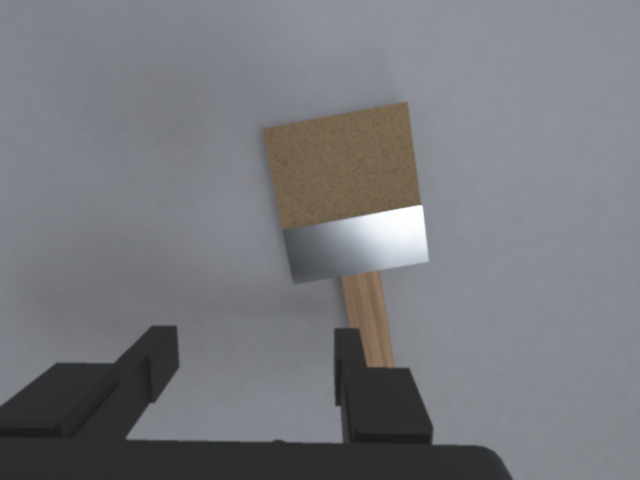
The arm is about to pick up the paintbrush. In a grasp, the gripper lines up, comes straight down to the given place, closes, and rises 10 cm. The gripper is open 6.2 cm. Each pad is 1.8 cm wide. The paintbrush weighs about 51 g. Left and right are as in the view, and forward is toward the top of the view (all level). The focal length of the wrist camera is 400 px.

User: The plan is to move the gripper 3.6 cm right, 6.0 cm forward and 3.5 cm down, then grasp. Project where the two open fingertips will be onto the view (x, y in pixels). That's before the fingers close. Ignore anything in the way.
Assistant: (275, 188) and (411, 190)

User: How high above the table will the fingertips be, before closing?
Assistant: 0.7 cm

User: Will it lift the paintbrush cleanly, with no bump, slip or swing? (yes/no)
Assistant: no

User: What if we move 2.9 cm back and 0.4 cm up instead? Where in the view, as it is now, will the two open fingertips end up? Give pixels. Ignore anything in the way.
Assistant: (180, 416) and (333, 419)

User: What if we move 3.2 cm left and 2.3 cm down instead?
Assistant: (126, 322) and (262, 324)

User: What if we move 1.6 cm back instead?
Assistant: (181, 382) and (333, 385)
